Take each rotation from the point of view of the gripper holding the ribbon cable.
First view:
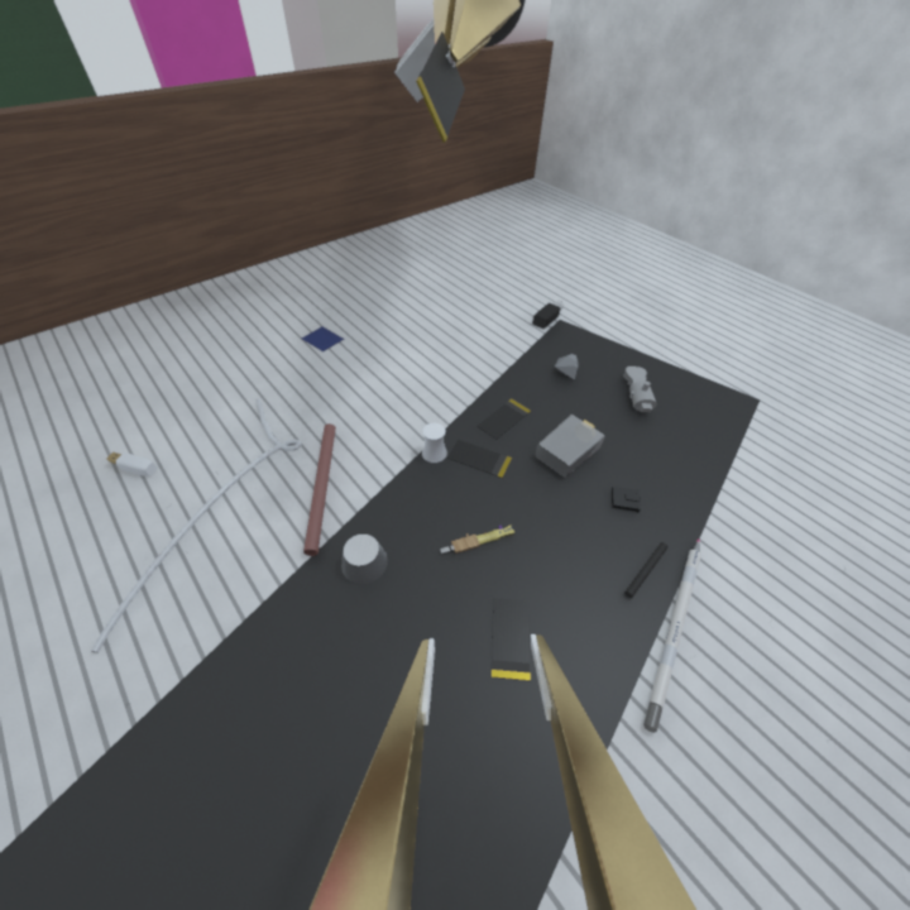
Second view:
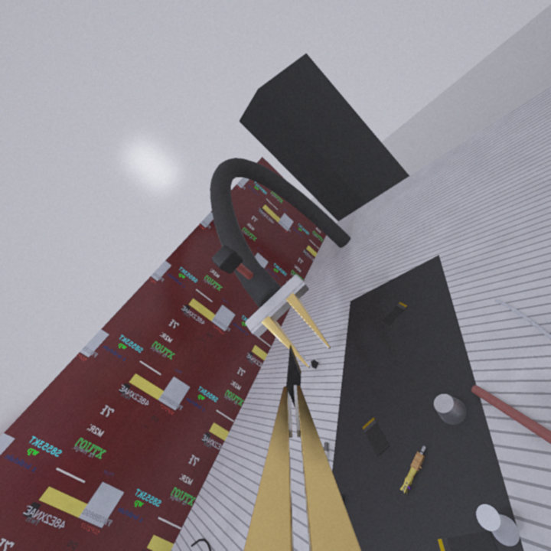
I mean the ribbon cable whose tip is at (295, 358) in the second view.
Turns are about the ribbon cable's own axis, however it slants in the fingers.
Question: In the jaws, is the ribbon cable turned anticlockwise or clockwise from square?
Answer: anticlockwise
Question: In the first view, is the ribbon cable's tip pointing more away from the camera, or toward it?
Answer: toward
